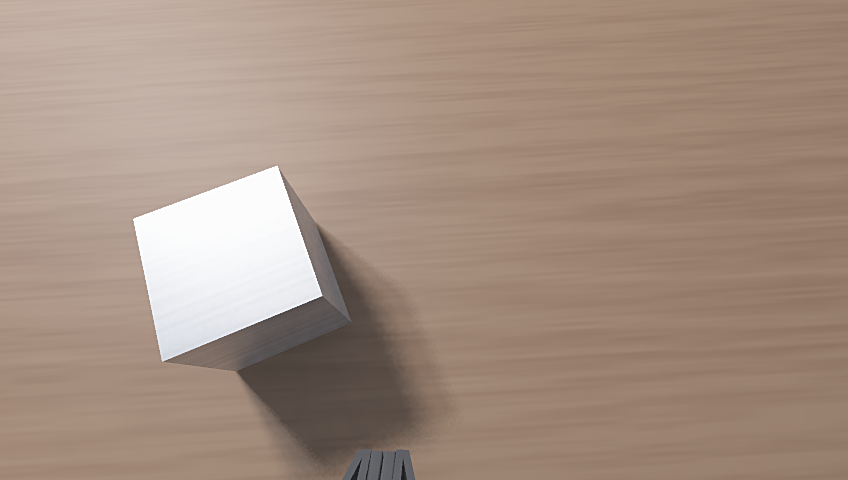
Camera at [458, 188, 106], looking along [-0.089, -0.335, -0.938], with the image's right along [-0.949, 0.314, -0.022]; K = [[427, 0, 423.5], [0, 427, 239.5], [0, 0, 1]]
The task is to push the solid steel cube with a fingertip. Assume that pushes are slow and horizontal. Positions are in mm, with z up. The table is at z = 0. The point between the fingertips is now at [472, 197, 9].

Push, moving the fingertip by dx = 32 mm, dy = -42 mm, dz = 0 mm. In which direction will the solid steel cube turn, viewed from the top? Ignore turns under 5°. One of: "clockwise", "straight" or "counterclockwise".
clockwise

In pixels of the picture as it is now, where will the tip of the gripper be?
[198, 321]

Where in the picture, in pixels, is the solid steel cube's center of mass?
[254, 276]
